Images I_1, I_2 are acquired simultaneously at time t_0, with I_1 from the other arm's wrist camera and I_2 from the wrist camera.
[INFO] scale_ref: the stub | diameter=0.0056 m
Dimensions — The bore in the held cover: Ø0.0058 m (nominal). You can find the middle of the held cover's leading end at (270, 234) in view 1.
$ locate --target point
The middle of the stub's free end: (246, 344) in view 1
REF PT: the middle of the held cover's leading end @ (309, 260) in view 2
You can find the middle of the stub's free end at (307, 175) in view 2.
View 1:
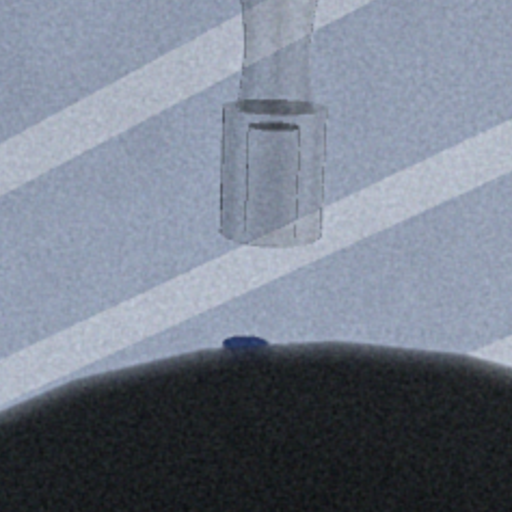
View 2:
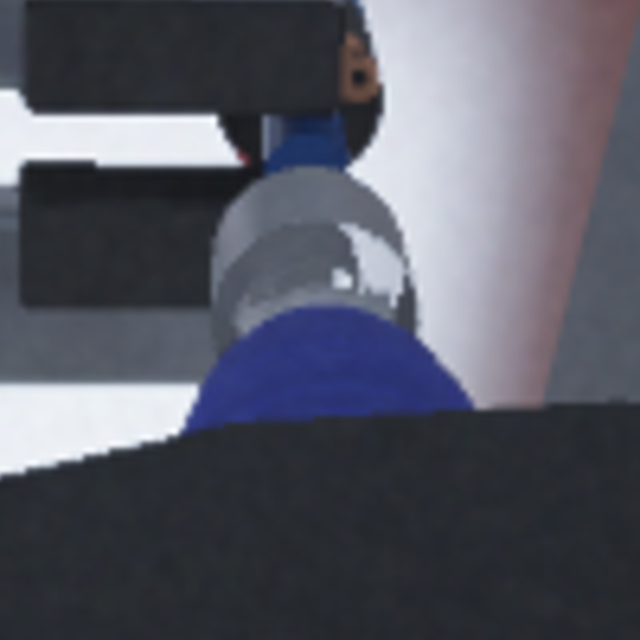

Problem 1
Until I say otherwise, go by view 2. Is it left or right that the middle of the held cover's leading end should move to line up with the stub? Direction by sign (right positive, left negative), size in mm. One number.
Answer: 0.2
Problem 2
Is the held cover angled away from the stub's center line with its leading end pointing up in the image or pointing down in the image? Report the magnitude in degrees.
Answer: 0 degrees
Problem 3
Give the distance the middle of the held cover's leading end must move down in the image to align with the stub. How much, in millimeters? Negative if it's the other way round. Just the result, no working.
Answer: -2.3
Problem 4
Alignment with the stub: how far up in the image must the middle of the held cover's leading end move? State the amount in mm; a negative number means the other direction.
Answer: 2.3
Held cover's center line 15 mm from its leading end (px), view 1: (275, 102)
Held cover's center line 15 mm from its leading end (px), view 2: (316, 325)
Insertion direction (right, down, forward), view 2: [-0.01, -0.22, 0.98]
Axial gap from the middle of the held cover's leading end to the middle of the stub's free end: 13.5 mm
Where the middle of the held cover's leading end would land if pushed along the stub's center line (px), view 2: (304, 209)
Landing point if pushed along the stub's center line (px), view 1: (265, 344)
